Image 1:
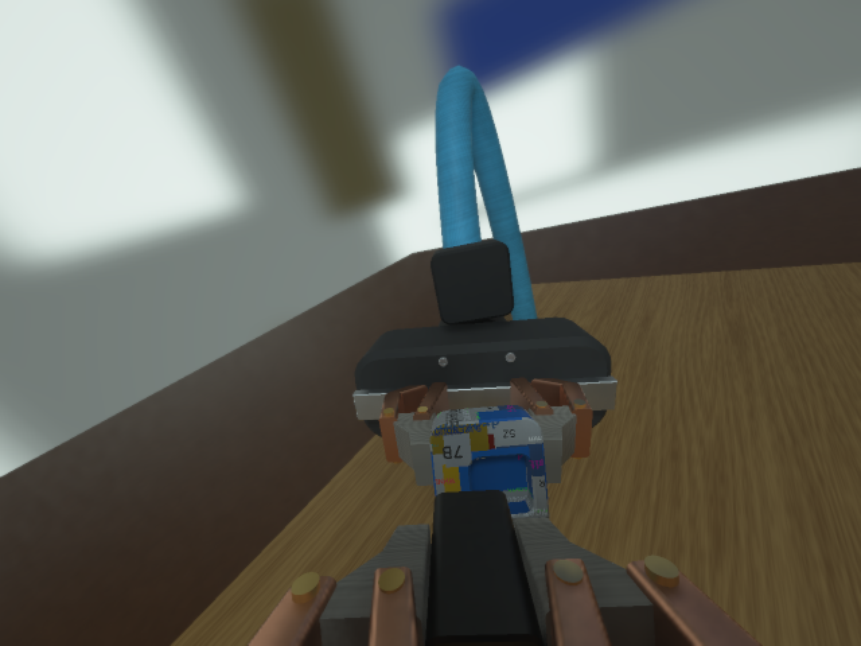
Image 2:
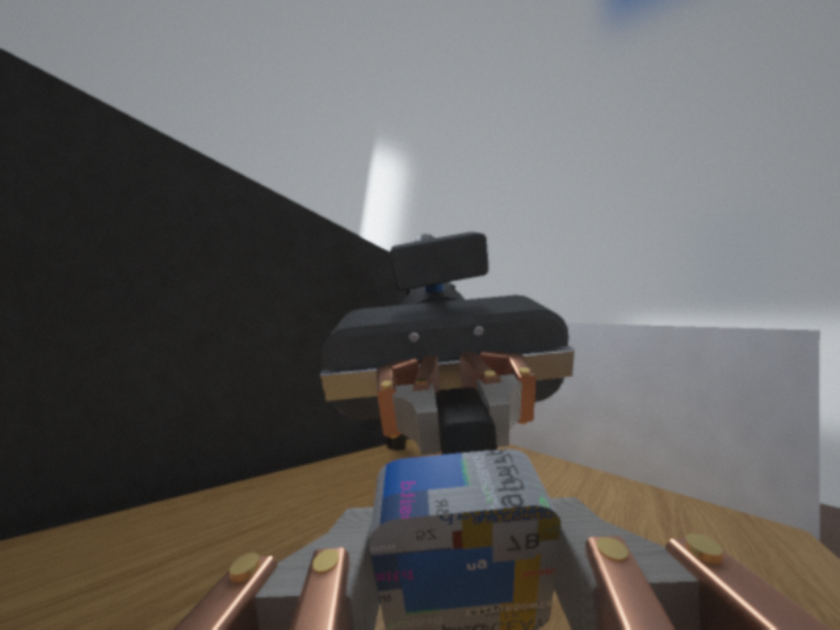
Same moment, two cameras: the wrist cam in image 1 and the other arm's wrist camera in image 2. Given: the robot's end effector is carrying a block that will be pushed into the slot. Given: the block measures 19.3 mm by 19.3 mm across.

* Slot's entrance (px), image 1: (502, 487)
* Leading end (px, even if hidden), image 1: (471, 519)
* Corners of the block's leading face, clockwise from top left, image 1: (435, 493), (503, 489), (506, 545), (441, 548)
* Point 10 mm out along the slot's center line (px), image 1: (508, 504)
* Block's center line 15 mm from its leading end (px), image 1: (476, 575)
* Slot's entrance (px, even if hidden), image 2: (441, 522)
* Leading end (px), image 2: (469, 448)
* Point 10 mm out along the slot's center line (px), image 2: (438, 491)
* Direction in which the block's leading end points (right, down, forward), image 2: [0.02, 0.16, -0.99]
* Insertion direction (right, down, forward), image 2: [0.05, 0.33, -0.94]
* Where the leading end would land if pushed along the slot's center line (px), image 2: (485, 507)
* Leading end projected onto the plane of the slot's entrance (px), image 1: (466, 477)
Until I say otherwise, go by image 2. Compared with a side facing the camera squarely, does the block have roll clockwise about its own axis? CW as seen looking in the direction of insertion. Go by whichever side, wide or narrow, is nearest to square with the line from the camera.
No
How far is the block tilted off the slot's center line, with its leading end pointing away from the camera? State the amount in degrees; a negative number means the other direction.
-10
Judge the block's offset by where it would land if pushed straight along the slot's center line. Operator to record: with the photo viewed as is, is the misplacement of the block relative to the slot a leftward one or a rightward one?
Rightward
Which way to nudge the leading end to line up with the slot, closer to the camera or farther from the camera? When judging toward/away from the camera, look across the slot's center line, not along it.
Farther
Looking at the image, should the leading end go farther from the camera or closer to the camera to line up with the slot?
Farther
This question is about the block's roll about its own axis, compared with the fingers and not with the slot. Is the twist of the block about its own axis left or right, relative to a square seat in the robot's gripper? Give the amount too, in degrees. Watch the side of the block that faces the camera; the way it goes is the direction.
0°
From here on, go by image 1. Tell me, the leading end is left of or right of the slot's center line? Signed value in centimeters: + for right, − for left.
-1.13
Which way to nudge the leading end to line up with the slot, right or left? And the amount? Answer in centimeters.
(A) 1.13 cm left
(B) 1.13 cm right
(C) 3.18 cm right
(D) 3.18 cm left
B
